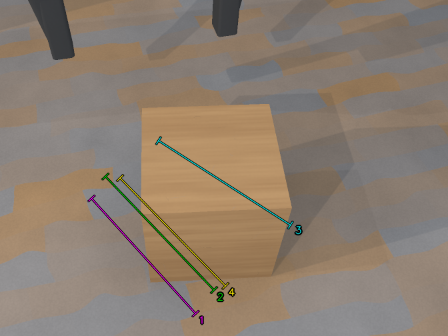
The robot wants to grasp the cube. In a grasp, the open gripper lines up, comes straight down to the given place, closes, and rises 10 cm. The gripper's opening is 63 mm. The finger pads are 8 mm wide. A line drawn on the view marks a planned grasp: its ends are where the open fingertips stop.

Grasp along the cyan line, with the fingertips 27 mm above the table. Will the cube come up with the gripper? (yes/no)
no
